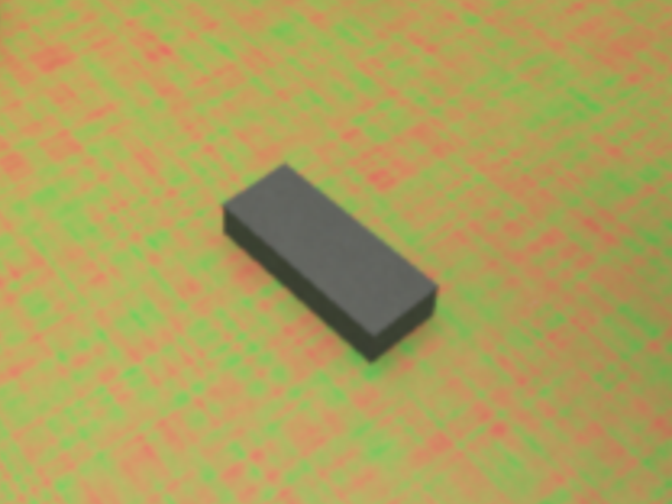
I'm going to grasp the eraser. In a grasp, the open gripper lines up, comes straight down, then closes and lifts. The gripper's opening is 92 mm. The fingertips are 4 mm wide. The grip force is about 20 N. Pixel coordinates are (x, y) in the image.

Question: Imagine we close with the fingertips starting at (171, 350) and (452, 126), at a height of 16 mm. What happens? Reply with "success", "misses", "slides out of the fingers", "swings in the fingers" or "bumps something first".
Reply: misses
